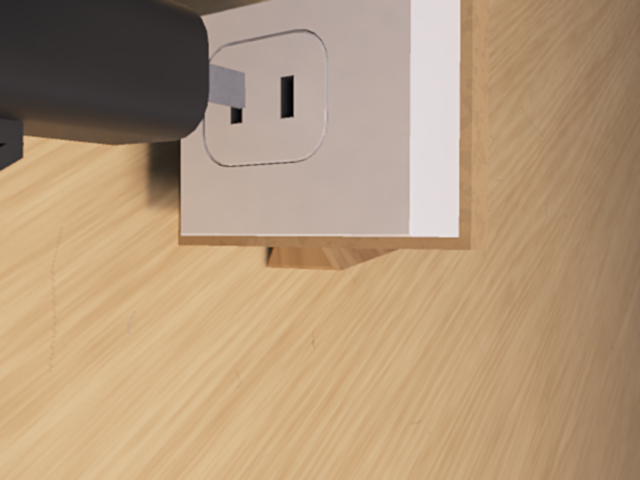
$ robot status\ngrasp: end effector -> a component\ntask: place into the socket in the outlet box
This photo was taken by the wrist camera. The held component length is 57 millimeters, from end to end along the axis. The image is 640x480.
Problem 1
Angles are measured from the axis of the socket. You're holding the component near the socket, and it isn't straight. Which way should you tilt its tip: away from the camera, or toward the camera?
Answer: toward

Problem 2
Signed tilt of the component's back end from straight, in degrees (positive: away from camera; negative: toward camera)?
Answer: -2°

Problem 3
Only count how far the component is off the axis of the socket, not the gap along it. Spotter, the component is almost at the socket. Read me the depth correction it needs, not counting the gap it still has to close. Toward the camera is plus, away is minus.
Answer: +3 mm

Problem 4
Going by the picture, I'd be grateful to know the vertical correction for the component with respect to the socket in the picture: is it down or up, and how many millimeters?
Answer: Up, 1 mm
